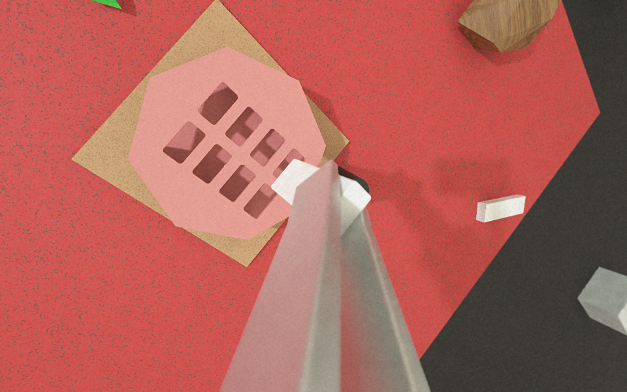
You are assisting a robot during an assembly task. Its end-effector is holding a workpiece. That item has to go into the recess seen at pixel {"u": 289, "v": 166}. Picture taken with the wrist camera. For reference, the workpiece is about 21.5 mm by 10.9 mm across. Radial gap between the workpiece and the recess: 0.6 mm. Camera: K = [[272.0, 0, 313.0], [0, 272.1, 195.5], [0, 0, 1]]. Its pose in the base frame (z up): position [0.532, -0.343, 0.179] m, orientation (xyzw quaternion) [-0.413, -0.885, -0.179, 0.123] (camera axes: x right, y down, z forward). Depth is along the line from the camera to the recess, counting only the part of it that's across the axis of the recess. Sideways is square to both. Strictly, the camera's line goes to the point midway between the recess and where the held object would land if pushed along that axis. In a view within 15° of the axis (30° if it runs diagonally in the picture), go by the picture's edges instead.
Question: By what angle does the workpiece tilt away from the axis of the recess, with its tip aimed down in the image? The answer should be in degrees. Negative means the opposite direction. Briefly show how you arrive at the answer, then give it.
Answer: Tip at [289, 178]
50 mm back along its center line: [327, 201]
If it were straight, that would be at [323, 197]
The difference has a component of 2.0 px down in the image
At about 2.44 px/mm, that's 2.0 / 2.44 = 0.8 mm
Its rear end leans asin(0.8 / 50) = 1° that way, so its tip points up in the image
Answer: -1
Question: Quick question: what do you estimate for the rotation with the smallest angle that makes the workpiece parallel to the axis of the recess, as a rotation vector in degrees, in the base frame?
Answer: [3, 0, 0]
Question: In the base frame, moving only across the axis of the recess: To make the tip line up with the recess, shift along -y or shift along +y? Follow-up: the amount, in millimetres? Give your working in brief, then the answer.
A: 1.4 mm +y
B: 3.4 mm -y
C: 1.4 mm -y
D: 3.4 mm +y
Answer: Move down in the image ≈ -6.5 mm, along [0.97, 0.26, 0.00]
Move farther from the camera ≈ 5.2 mm, along [-0.26, 0.97, 0.00]
y: -6.5 × 0.26 + 5.2 × 0.97 = 3.4 mm
Answer: D
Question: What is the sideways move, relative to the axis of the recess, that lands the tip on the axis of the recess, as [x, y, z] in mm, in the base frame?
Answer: [-7.7, 3.3, 0.0]
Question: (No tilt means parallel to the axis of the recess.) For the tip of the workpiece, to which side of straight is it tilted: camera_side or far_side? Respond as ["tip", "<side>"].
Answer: ["tip", "camera_side"]
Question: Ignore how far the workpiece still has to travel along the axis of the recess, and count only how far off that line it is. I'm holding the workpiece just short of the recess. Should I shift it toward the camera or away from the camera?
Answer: I should shift it away from the camera.
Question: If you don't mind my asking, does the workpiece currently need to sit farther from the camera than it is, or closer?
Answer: farther
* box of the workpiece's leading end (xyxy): [269, 157, 307, 198]
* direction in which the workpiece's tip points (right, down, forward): [-0.39, -0.24, 0.89]
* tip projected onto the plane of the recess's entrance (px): [278, 172]
